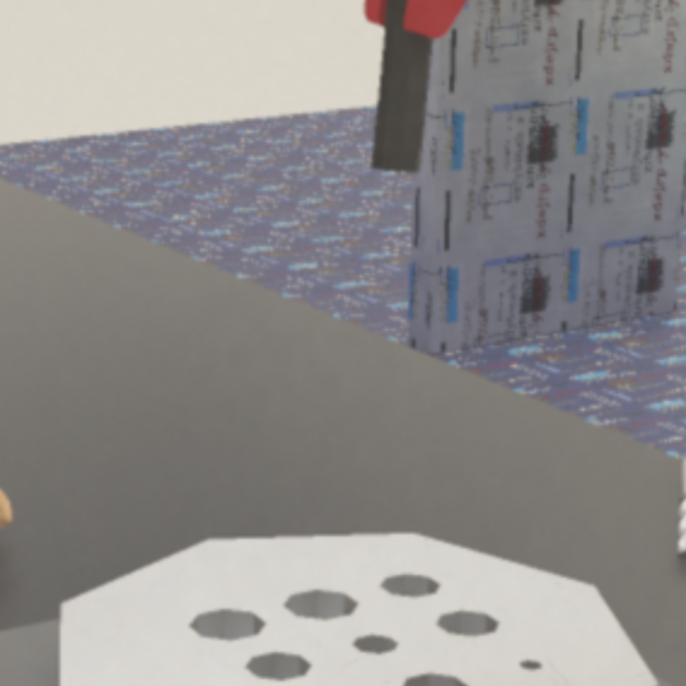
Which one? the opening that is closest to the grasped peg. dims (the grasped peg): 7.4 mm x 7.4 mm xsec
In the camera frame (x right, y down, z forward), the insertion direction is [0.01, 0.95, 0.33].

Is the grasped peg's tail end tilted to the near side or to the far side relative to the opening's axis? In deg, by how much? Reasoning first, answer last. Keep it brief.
If it were straight, the grasped peg would be seen about 79° from end-on
It's seen about 84° from end-on
Its tail end leans 84 - 79 = 5° to the far side, so its lower end points to the near side
Answer: 5 degrees to the far side
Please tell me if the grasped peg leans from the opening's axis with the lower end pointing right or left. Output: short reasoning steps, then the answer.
Lower end at [395, 169]
20 mm back along its center line: [407, 43]
If it were straight, that would be at [398, 43]
The difference has a component of 9.3 px right
At about 6.35 px/mm, that's 9.3 / 6.35 = 1.5 mm
Its tail end leans asin(1.5 / 20) = 4° that way, so its lower end points left
Answer: Left
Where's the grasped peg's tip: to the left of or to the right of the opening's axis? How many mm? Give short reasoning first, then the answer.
Lower end at [395, 169], opening at [375, 644]
Gap along the axis ≈ 83.4 mm
Pushed straight in, it lands at [383, 640]
Its miss has a component of 8.4 px right
Scale that way ≈ 5.73 px/mm
Offset = 8.4 / 5.73 = 1.5 mm
Answer: 1.5 mm right
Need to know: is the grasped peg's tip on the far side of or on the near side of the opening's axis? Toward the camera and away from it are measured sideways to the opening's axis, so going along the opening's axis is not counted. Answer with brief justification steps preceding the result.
Lower end at [395, 169], opening at [375, 644]
Gap along the axis ≈ 83.4 mm
Pushed straight in, it lands at [383, 640]
Its miss has a component of 4.1 px to the far side
Scale that way ≈ 2.42 px/mm
Offset = 4.1 / 2.42 = 1.7 mm
Answer: Far side
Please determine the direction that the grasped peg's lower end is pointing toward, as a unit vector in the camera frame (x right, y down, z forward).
[-0.07, 0.96, 0.26]
